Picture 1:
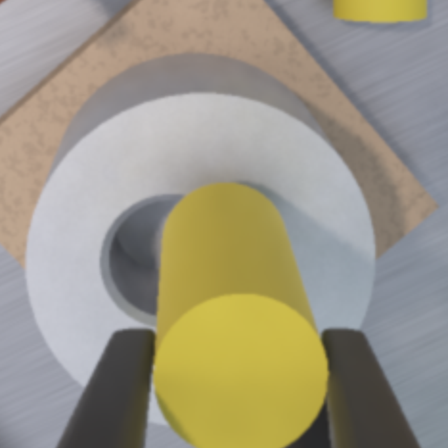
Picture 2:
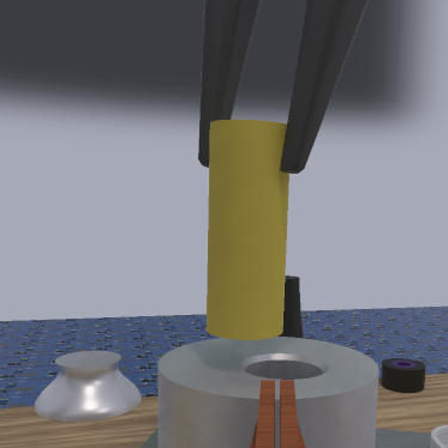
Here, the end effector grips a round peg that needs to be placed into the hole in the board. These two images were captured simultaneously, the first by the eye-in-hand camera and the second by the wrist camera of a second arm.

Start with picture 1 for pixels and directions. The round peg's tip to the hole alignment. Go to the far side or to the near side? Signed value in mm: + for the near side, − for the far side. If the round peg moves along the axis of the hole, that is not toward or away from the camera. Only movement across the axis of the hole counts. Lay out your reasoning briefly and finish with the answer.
Picture 1: tip at (224, 243), hole at (170, 262)
Picture 2: tip at (244, 329), hole at (283, 365)
Let g be the gap along the axis, d the offset away from picture 1's camera, and s the offset to the right in picture 1
s ≈ 11.0 mm
In picture 1 it looks -3.1 mm out along the axis: 0.32 g + 0.94 d - 0.07 s = -3.1
In picture 2 it looks 10.7 mm out along the axis: 0.96 g + 0.25 d + 0.13 s = 10.7
Solving: g = 11.3 mm, d = -6.3 mm
Answer: -6.3

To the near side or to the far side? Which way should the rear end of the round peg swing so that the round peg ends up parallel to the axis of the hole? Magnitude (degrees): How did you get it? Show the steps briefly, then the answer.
Tip at (224, 243)
50 mm back along its center line: (236, 342)
If it were straight, that would be at (244, 347)
The difference has a component of 5.8 px to the near side
At about 6.31 px/mm, that's 5.8 / 6.31 = 0.9 mm
Its rear end leans asin(0.9 / 50) = 1° that way, so its tip points to the far side
Answer: Far side, 1 deg

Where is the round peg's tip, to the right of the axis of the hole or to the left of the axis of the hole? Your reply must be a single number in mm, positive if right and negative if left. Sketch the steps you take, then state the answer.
Tip at (224, 243), hole at (170, 262)
Gap along the axis ≈ 11.4 mm
Pushed straight in, it lands at (221, 226)
Its miss has a component of 54.4 px right
Scale that way ≈ 4.95 px/mm
Offset = 54.4 / 4.95 = 11.0 mm
Answer: 11.0

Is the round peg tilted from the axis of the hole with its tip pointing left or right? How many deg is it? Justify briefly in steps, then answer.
Tip at (224, 243)
50 mm back along its center line: (236, 342)
If it were straight, that would be at (244, 347)
The difference has a component of 7.4 px left
At about 6.72 px/mm, that's 7.4 / 6.72 = 1.1 mm
Its rear end leans asin(1.1 / 50) = 1° that way, so its tip points right
Answer: Right, 1 deg
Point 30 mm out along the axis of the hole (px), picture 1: (172, 317)
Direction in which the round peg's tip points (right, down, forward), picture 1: [-0.05, -0.20, 0.98]
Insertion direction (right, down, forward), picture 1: [-0.07, -0.21, 0.97]
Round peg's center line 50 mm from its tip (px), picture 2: (249, 168)
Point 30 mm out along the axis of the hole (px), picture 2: (286, 272)
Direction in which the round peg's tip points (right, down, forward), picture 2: [-0.04, 0.99, 0.16]
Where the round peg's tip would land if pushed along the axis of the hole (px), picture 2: (244, 364)

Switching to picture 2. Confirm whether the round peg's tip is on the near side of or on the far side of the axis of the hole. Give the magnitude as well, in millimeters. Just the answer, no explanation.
Near side, 0.3 mm

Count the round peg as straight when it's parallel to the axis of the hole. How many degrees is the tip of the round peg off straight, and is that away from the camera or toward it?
2°, away from the camera
